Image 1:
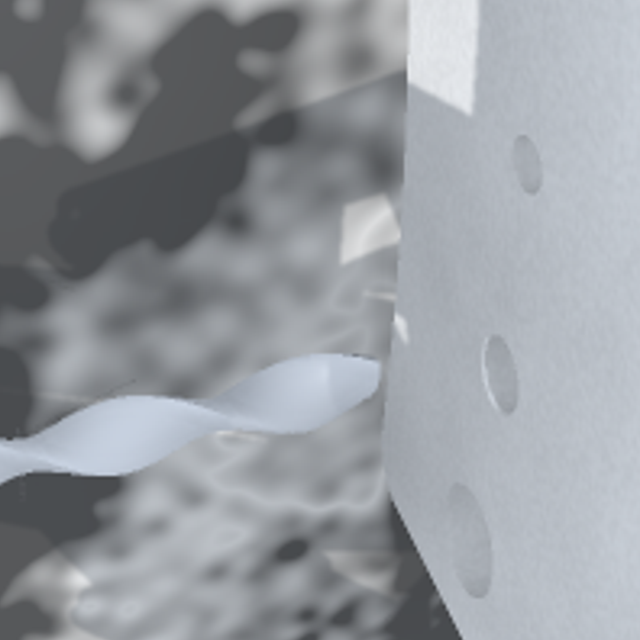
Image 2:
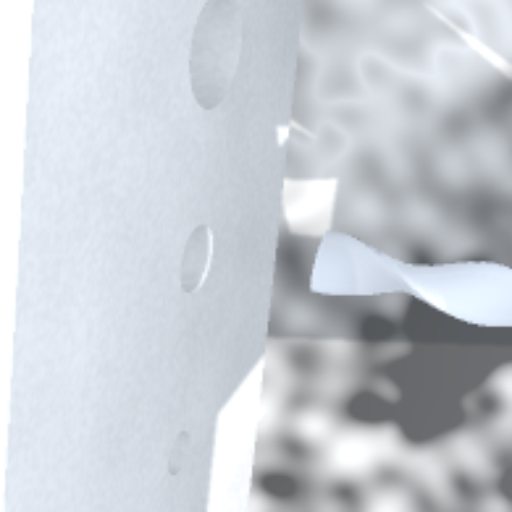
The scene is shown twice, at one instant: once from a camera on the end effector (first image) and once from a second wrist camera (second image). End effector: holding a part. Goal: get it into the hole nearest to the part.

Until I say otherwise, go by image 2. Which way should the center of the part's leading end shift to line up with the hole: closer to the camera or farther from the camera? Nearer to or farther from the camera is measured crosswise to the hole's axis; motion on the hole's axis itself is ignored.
closer
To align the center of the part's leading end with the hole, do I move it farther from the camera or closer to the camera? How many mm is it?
4.3 mm closer
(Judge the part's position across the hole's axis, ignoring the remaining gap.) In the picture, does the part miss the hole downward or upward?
It misses upward in the picture.
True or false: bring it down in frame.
True
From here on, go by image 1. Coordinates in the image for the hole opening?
(499, 374)
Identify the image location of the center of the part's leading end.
(369, 377)
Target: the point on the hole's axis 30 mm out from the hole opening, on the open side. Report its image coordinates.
(179, 452)
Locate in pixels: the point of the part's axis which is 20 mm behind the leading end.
(157, 427)
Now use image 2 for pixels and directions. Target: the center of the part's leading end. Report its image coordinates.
(319, 260)
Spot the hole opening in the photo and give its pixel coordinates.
(196, 259)
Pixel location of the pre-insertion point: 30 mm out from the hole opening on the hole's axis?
(489, 316)
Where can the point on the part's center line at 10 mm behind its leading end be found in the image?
(413, 279)
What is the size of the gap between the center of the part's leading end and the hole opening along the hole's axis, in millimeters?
10.8
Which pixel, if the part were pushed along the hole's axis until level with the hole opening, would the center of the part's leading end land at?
(217, 240)
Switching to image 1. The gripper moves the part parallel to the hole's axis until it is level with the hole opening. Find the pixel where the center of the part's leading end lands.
(475, 350)
